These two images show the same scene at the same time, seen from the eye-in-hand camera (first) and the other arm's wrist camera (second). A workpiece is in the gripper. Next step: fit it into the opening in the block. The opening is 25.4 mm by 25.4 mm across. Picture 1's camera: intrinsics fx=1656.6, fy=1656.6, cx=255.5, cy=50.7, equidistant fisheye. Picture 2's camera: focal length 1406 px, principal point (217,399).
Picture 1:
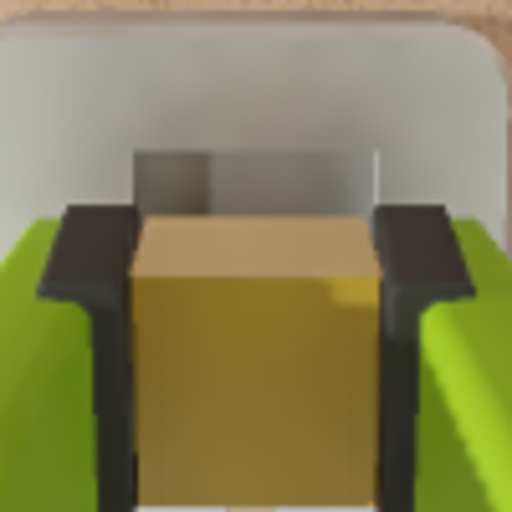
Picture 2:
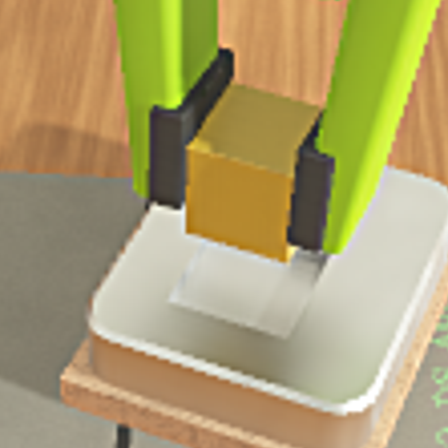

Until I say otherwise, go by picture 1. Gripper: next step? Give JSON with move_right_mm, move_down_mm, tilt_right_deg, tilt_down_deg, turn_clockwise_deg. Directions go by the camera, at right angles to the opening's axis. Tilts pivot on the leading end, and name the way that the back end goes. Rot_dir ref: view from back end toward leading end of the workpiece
{"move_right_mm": 0.0, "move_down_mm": -0.9, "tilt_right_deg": 0, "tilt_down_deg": 0, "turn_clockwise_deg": 0}
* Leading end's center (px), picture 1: (255,322)
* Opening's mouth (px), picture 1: (255,269)
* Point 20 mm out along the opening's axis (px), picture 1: (255,324)
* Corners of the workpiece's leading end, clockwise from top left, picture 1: (146,217), (364,217), (361,422), (149,422)
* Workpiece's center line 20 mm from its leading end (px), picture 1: (256,390)
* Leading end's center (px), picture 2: (256,215)
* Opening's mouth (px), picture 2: (250,277)
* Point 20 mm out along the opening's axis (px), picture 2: (255,202)
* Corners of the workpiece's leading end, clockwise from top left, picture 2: (226,168), (324,196), (287,265), (186,234)
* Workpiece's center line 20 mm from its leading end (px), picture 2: (261,133)
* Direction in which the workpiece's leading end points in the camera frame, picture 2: [-0.03, 0.64, 0.77]
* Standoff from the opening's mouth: 16.0 mm
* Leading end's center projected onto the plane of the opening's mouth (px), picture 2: (252,274)
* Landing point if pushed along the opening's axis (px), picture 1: (255,278)
